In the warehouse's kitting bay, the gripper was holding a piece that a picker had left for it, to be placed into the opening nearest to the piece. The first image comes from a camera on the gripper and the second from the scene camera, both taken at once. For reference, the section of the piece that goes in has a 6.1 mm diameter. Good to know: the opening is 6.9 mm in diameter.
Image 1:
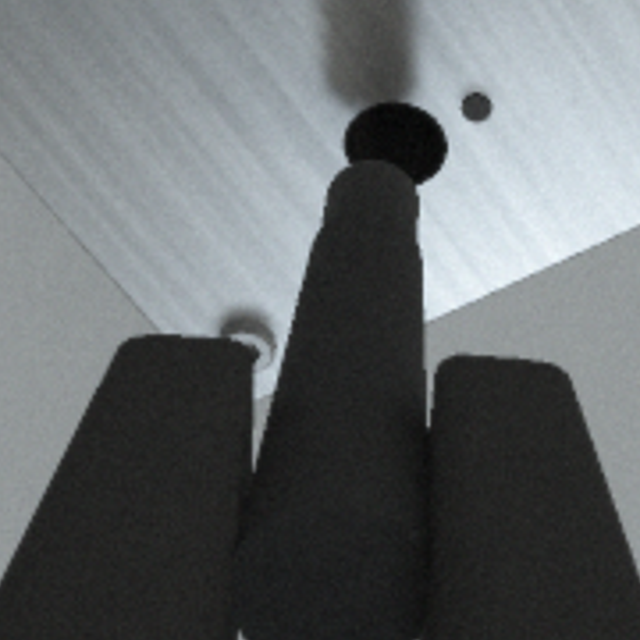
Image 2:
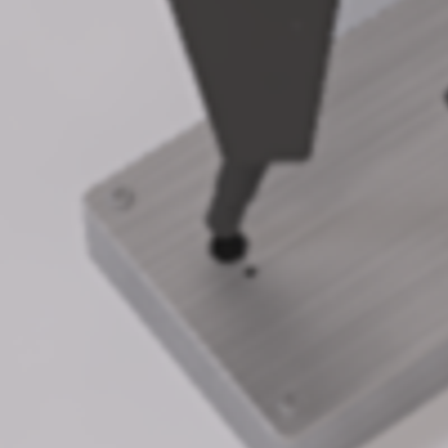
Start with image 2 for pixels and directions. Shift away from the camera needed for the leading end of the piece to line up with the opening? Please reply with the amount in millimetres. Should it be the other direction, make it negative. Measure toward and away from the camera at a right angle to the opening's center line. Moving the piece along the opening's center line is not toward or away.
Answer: -1.2
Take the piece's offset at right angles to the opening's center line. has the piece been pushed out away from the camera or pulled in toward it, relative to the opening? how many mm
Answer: pushed out away from the camera, 1.2 mm
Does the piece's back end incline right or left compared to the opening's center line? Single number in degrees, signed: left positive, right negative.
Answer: -14
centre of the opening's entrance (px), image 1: [395, 146]
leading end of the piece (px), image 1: [372, 202]
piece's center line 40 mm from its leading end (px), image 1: [338, 507]
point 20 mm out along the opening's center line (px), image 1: [377, 339]
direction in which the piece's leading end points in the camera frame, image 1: [0.01, -0.52, 0.86]
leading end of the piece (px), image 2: [222, 222]
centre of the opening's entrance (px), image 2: [228, 246]
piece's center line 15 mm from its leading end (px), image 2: [242, 170]
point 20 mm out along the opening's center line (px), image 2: [223, 176]
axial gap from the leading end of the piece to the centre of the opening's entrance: 5.3 mm
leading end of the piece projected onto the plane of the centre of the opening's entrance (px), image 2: [223, 240]
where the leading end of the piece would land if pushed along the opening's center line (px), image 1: [377, 154]
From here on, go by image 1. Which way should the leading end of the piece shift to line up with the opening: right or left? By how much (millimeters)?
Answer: right, 1.1 mm
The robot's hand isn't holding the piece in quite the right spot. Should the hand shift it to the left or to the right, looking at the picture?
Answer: It should shift it to the right.
